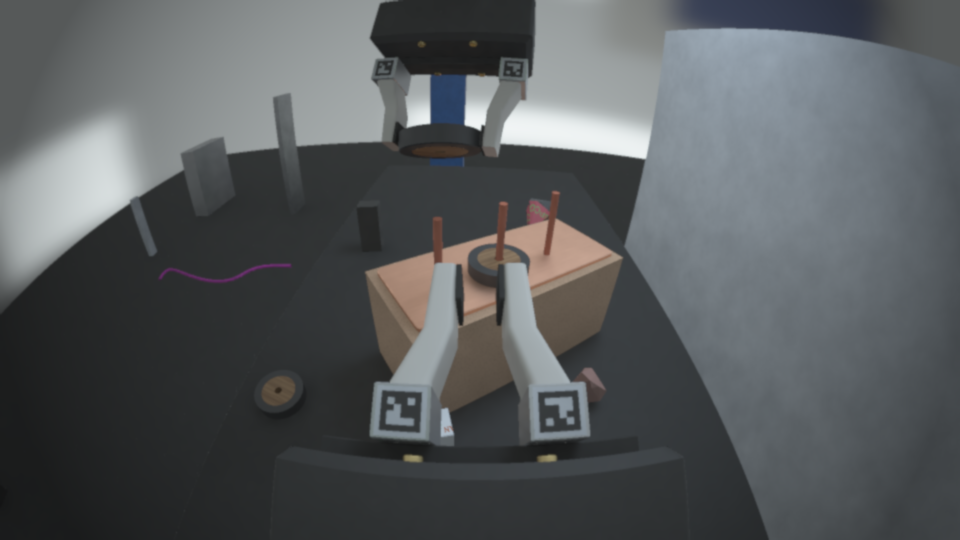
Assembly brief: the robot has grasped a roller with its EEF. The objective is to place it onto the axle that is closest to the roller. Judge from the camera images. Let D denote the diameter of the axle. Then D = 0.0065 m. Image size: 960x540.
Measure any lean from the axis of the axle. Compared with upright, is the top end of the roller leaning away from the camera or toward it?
away

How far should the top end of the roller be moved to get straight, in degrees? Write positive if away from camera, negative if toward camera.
-25°
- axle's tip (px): (437, 218)
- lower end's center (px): (440, 152)
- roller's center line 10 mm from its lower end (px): (440, 137)
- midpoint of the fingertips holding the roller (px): (439, 148)
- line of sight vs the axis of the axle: 65 degrees
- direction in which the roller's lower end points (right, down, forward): [0.00, 0.99, 0.14]
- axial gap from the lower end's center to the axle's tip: 48.3 mm
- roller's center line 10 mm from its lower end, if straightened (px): (440, 137)
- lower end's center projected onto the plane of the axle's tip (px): (440, 219)
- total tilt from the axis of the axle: 25 degrees
